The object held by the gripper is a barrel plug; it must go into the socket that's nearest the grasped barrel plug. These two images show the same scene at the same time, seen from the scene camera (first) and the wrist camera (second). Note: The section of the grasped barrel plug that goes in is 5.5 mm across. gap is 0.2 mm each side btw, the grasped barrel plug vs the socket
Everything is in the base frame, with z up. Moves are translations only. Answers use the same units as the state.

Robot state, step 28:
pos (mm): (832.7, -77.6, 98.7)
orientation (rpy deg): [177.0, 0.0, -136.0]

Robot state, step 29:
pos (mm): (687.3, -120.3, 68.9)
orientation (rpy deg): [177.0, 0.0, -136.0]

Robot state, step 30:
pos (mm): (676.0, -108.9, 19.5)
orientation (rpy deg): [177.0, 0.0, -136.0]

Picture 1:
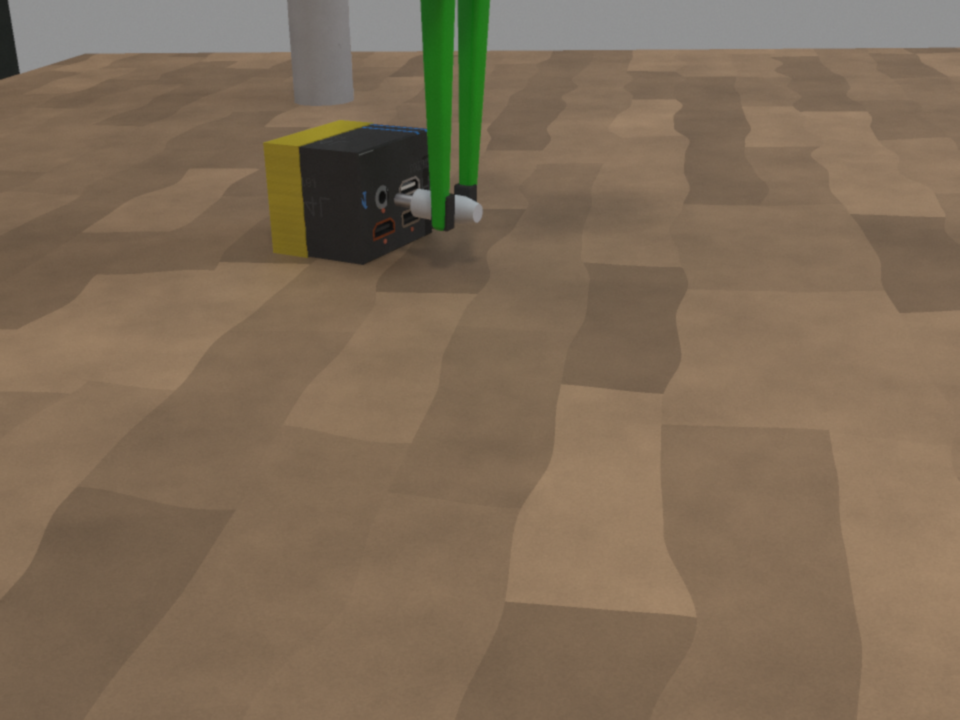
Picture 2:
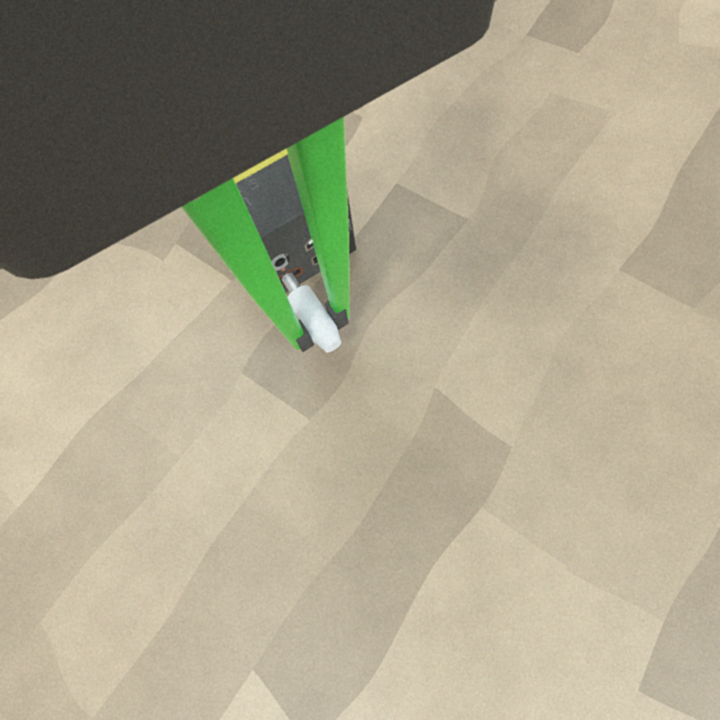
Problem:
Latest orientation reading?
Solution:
[177.0, 0.0, -136.0]
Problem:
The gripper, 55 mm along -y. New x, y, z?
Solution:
(676.0, -163.9, 19.5)
